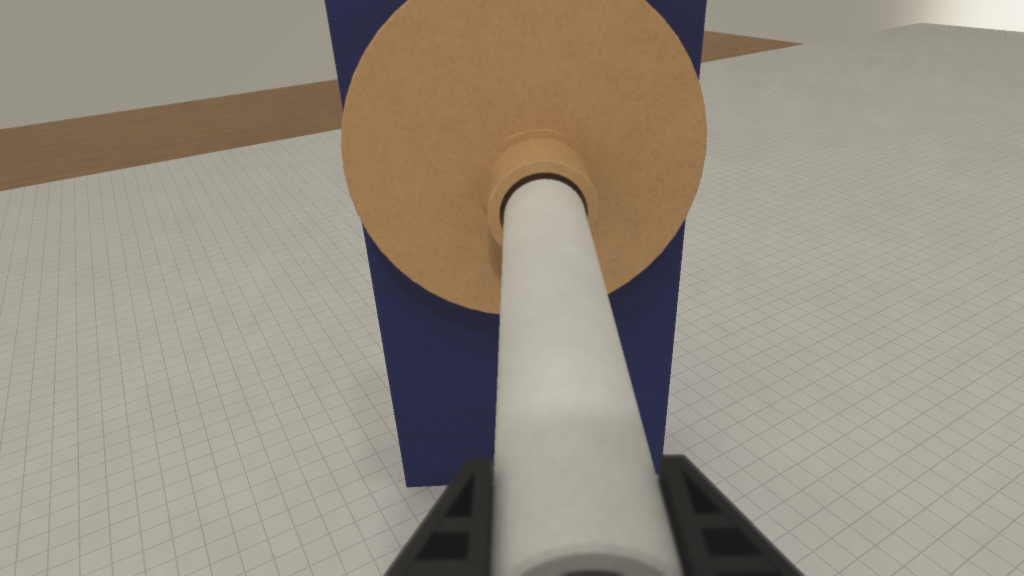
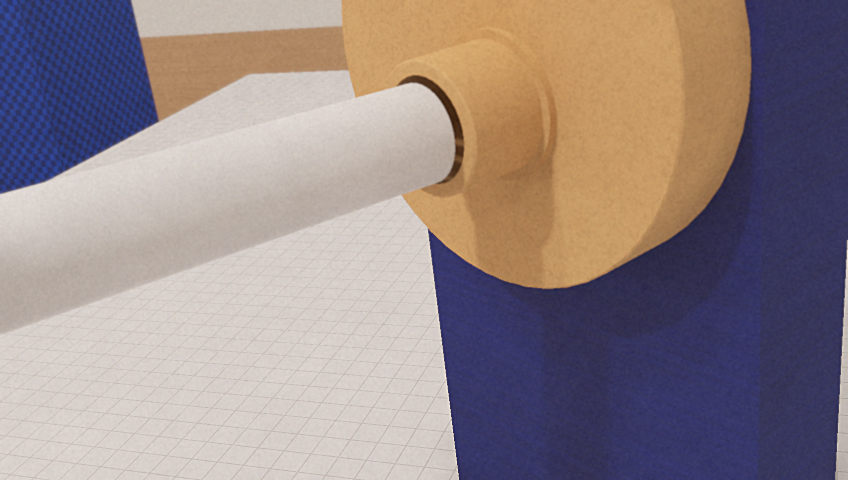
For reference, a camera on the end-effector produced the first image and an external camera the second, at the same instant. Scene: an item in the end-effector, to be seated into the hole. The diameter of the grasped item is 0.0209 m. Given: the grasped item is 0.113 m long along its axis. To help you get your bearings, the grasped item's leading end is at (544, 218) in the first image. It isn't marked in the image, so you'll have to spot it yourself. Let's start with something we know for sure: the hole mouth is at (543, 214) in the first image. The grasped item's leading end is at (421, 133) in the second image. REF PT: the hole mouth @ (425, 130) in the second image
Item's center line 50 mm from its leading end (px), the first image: (555, 315)
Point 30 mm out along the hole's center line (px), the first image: (553, 268)
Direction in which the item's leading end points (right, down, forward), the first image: [0.00, -0.46, 0.89]
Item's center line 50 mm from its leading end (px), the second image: (202, 201)
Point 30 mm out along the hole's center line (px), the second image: (306, 173)
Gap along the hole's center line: 1.4 mm
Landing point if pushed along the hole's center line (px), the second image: (426, 131)
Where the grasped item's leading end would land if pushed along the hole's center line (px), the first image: (544, 216)
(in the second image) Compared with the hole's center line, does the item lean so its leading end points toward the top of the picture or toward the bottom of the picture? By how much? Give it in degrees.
Down, 2°
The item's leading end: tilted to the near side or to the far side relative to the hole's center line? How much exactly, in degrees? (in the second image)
Near side, 1°
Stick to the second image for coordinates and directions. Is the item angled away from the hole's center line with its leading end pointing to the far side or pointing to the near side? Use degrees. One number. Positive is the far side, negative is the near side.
-1
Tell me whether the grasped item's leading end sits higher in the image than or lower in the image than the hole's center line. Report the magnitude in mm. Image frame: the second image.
Lower, 0.4 mm
